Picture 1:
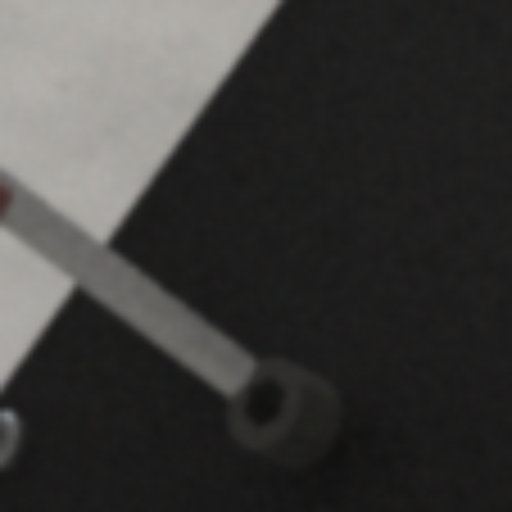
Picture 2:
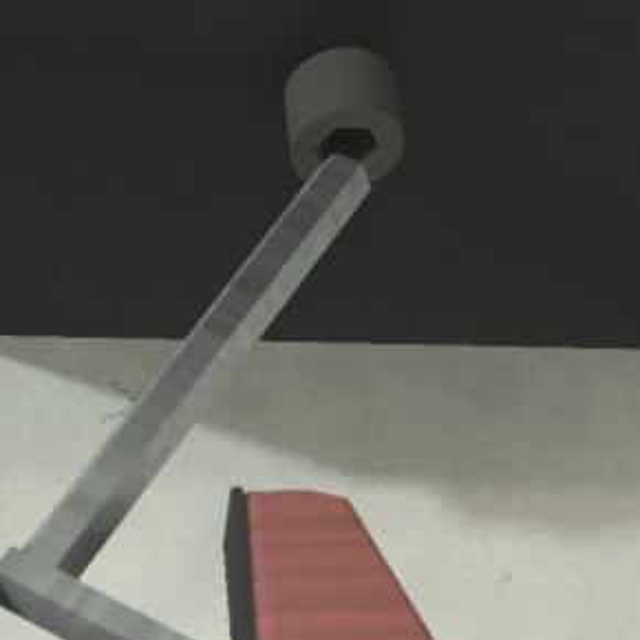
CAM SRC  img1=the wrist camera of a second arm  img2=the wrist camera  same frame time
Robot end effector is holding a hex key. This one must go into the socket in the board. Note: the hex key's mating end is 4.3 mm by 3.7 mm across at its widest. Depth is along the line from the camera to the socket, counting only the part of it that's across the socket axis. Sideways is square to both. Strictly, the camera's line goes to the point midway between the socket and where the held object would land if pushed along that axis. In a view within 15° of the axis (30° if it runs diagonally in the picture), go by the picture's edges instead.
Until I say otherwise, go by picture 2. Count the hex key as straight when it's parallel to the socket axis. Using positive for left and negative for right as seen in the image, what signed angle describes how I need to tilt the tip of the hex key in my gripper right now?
31.5°

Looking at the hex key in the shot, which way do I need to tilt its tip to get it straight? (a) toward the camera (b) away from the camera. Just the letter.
a

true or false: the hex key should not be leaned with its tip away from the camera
true

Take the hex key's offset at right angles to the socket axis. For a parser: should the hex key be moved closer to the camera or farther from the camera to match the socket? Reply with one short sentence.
It should be moved farther from the camera.

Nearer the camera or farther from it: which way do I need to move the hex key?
Farther from it.
